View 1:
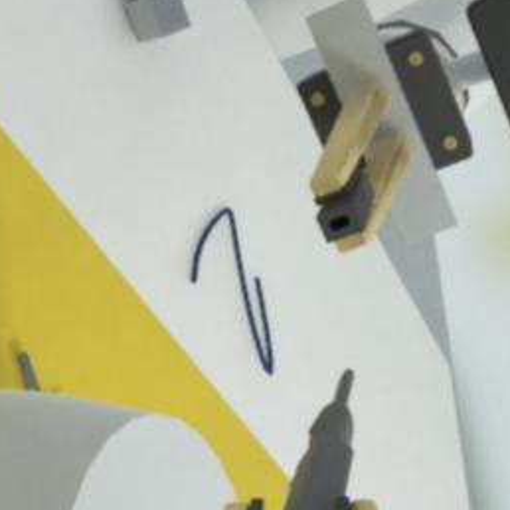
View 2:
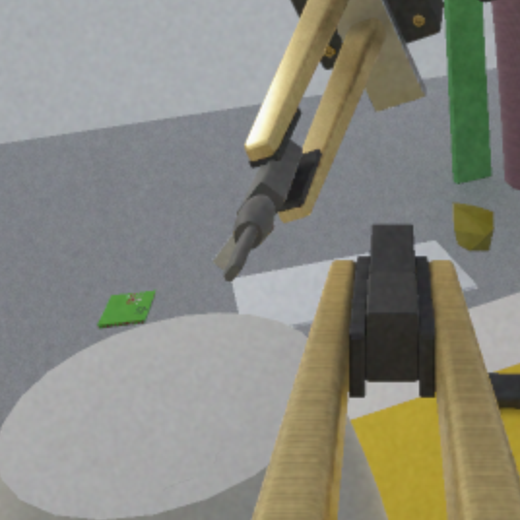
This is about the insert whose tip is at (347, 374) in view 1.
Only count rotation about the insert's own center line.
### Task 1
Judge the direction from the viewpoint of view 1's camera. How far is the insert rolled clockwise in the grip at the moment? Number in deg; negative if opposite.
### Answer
30

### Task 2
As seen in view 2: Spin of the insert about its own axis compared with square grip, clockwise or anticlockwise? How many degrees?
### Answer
anticlockwise, 30 degrees

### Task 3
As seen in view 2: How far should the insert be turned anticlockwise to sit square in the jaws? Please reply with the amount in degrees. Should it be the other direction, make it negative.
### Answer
-30

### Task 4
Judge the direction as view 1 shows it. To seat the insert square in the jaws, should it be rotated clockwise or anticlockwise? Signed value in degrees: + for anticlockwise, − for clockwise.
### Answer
30
